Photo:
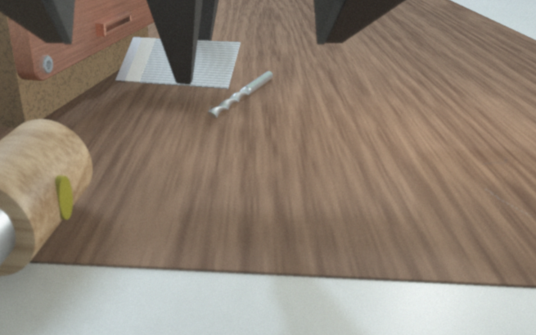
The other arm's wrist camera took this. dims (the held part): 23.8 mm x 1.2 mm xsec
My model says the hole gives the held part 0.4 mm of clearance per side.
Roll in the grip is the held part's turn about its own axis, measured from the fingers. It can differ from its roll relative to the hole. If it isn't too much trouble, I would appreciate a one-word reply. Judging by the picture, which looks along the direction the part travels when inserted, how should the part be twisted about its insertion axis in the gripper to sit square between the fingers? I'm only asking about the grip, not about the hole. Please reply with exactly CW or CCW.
CW
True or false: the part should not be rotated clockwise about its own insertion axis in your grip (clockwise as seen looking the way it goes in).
False
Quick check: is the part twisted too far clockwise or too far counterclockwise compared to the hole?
counterclockwise
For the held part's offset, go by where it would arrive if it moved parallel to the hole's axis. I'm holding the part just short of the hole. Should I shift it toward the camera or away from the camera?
I should shift it away from the camera.
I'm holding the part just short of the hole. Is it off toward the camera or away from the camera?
It's off toward the camera.
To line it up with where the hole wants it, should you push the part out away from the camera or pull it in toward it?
Push out
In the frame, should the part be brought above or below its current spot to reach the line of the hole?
Above
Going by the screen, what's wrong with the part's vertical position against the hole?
It's low
